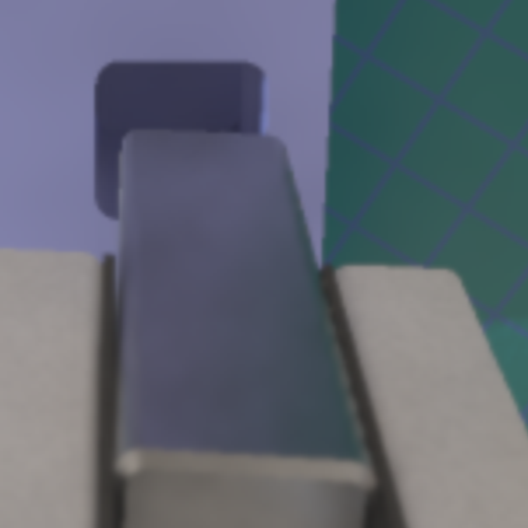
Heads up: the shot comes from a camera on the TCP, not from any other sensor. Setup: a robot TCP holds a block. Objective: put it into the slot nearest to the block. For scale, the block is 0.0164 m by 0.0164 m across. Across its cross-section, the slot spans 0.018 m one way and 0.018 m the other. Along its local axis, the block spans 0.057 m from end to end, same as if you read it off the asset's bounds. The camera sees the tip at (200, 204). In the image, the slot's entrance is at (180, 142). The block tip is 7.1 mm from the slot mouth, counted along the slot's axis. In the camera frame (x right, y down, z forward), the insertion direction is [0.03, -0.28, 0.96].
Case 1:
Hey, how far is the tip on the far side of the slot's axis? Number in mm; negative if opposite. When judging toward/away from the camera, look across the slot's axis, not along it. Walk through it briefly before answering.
Tip at (200, 204), slot at (180, 142)
Gap along the axis ≈ 7.1 mm
Pushed straight in, it lands at (195, 177)
Its miss has a component of 36.7 px farther from the camera
Scale that way ≈ 8.78 px/mm
Offset = 36.7 / 8.78 = 4.2 mm
So: 4.2
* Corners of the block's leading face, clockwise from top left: (130, 132), (278, 140), (267, 274), (123, 266)
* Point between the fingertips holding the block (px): (212, 324)
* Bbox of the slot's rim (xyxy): [94, 60, 269, 221]
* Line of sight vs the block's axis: 24 deg
